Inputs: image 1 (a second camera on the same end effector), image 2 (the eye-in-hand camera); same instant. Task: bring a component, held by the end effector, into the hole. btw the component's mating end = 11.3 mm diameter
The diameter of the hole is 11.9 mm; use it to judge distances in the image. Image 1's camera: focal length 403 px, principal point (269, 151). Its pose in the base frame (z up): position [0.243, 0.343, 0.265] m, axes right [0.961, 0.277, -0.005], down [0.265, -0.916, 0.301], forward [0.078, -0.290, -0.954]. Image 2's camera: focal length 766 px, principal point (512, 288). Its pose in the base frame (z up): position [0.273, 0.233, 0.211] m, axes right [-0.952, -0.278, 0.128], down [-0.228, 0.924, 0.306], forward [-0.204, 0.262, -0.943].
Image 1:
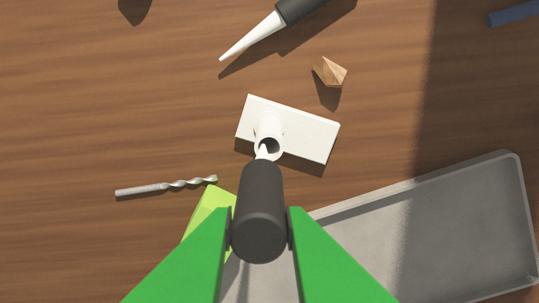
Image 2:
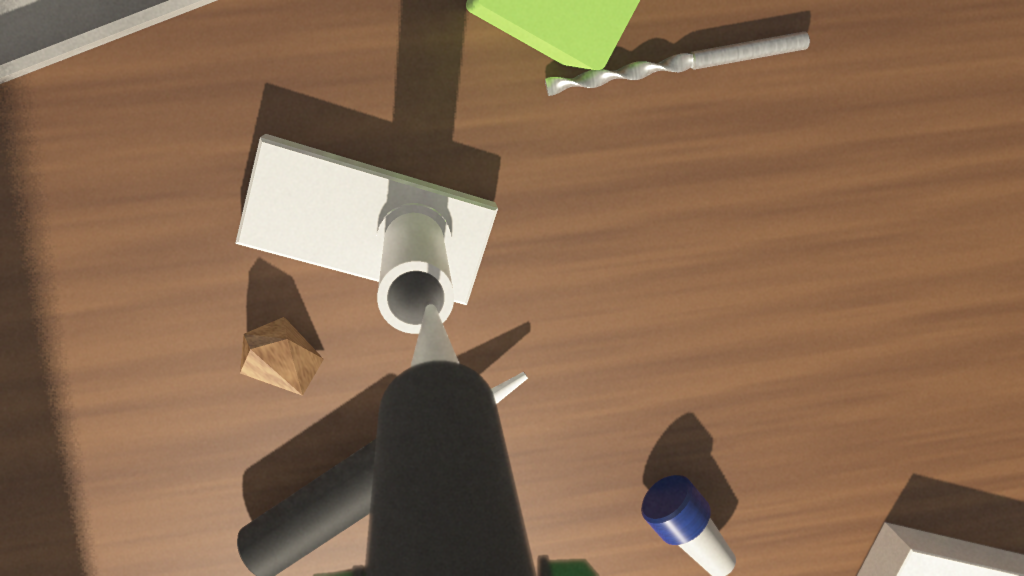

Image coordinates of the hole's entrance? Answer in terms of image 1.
(268, 147)
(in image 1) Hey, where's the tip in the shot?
(263, 145)
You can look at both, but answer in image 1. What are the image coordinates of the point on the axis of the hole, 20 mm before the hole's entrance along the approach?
(268, 159)
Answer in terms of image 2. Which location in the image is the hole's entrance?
(415, 298)
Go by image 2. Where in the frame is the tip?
(430, 309)
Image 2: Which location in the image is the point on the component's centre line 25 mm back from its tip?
(434, 357)
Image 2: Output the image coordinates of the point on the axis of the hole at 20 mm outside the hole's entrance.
(417, 332)
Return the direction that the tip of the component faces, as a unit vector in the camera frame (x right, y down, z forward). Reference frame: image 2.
[-0.12, -0.31, 0.94]
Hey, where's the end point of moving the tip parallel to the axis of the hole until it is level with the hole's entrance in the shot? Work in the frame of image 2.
(430, 305)
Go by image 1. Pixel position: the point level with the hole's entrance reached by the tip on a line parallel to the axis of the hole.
(263, 144)
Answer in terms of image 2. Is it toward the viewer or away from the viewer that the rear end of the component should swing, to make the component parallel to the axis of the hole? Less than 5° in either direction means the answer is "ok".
ok
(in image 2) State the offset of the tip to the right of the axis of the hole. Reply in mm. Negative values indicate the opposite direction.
2.9
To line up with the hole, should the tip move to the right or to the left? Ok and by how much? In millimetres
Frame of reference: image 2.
2.9 mm left
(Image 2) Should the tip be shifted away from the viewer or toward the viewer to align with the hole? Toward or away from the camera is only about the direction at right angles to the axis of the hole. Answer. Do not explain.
Toward
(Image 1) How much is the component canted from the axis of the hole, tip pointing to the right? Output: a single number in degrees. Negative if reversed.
0
